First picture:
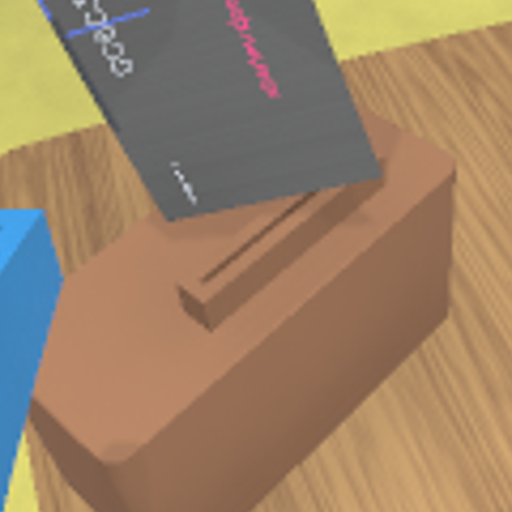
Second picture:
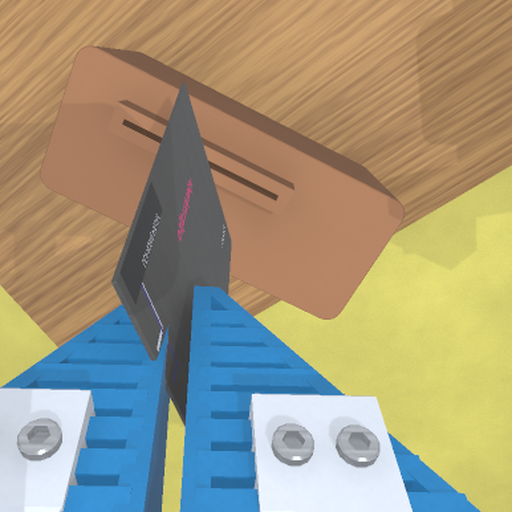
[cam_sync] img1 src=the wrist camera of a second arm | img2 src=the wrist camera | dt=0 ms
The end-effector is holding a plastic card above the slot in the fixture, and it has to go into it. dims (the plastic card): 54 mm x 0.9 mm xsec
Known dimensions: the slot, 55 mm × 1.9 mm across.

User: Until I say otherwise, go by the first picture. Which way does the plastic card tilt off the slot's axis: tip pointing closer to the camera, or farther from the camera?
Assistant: Closer

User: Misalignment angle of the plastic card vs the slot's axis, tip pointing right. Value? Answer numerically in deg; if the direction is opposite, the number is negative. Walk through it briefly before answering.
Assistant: Tip at (271, 199)
50 mm back along its center line: (183, 24)
If it were straight, that would be at (247, 20)
The difference has a component of 65.1 px left
At about 5.02 px/mm, that's 65.1 / 5.02 = 13.0 mm
Its rear end leans asin(13.0 / 50) = 15° that way, so its tip points right
Answer: +15

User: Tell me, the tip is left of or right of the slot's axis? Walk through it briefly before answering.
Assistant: Tip at (271, 199), slot at (285, 214)
Gap along the axis ≈ 8.1 mm
Pushed straight in, it lands at (274, 223)
Its miss has a component of 12.2 px left
Scale that way ≈ 4.2 px/mm
Offset = 12.2 / 4.2 = 2.9 mm
Answer: Left

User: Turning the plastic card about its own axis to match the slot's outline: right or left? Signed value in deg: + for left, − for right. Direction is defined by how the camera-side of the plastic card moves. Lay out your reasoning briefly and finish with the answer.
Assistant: Across its tip, its midline runs from (172, 220) to (377, 178)
Matched to the slot, that would run from (194, 275) to (342, 130)
So it's rolled about 51° left
Answer: -51

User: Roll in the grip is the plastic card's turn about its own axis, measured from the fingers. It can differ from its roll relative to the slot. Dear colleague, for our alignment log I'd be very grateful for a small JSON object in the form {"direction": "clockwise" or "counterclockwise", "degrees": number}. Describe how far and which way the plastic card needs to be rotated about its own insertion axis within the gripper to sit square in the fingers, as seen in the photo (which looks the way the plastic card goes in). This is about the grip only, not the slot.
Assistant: {"direction": "clockwise", "degrees": 17}

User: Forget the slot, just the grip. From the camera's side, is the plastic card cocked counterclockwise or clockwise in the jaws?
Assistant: counterclockwise

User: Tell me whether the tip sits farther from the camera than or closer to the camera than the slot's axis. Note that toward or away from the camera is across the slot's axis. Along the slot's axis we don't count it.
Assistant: Closer

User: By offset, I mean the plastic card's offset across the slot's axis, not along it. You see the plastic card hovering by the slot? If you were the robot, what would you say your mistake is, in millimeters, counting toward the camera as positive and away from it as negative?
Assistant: +2.4 mm
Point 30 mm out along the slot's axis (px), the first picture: (273, 119)
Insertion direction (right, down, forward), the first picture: [-0.01, 0.69, 0.72]
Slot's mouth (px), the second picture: (201, 160)
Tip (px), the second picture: (209, 170)
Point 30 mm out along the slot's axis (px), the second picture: (188, 180)
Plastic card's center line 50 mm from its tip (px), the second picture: (193, 271)
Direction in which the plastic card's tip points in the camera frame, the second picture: [0.07, -0.64, 0.77]
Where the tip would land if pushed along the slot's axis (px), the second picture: (212, 165)

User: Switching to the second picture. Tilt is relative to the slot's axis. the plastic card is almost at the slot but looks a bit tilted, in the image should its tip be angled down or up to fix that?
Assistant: its tip should be angled down.

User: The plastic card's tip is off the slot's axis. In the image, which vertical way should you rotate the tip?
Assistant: Down
